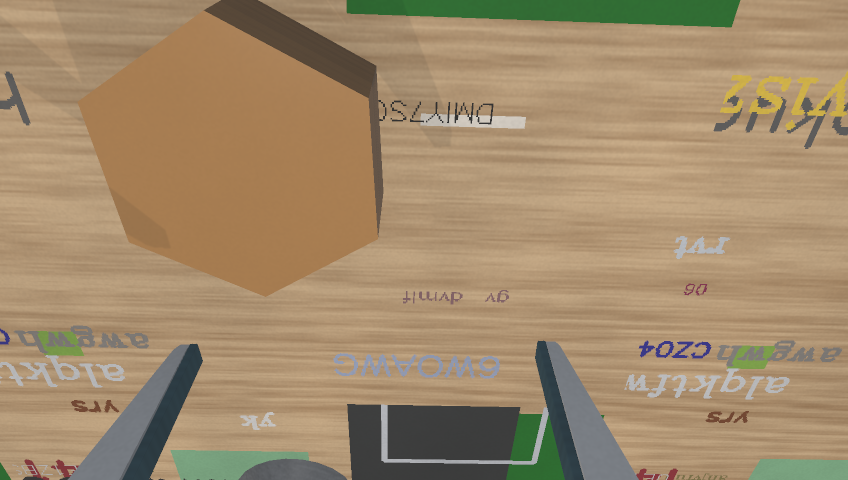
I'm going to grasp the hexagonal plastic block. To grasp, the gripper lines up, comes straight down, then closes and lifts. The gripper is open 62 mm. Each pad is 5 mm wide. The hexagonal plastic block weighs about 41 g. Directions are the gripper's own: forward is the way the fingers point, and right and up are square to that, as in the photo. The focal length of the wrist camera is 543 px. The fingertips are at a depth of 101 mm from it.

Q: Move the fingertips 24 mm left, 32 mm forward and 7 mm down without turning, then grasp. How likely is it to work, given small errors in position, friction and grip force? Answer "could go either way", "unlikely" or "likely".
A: unlikely

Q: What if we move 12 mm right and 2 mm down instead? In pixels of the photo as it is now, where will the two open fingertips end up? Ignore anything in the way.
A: (266, 360) and (596, 357)

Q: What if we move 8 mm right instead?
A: (246, 351) and (581, 348)
